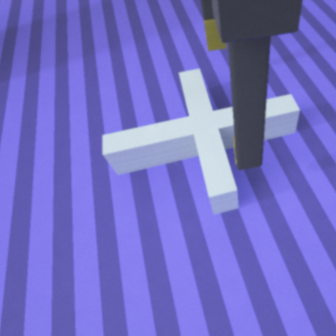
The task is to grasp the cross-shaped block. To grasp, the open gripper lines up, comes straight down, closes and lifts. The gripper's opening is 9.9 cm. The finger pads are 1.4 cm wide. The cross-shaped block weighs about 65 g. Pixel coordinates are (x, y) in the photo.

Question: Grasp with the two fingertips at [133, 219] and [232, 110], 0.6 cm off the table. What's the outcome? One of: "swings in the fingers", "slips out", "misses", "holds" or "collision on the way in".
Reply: holds
